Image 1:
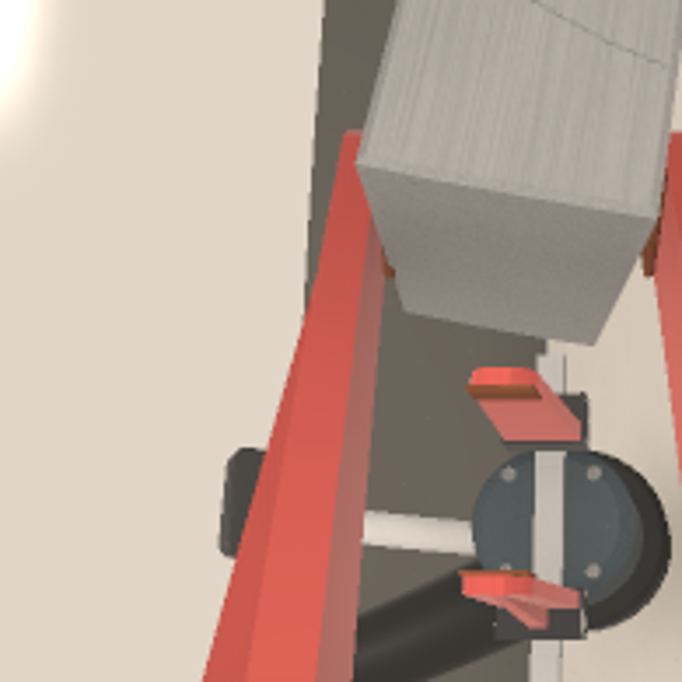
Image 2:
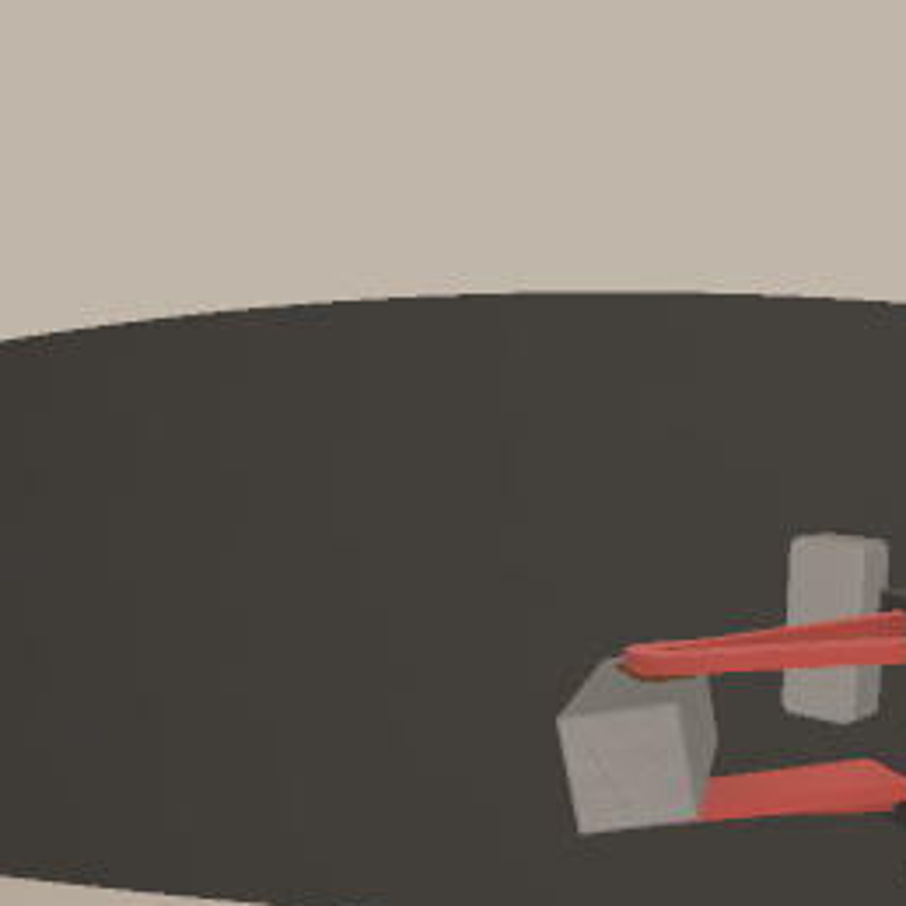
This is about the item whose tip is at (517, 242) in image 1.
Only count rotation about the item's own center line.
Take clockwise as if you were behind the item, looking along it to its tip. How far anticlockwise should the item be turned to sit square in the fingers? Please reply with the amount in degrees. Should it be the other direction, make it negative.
11

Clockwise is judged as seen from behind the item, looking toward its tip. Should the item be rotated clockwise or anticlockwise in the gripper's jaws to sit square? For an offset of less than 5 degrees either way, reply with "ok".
Anticlockwise

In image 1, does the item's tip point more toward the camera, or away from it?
Away

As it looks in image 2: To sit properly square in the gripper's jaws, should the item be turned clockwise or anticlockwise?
Clockwise
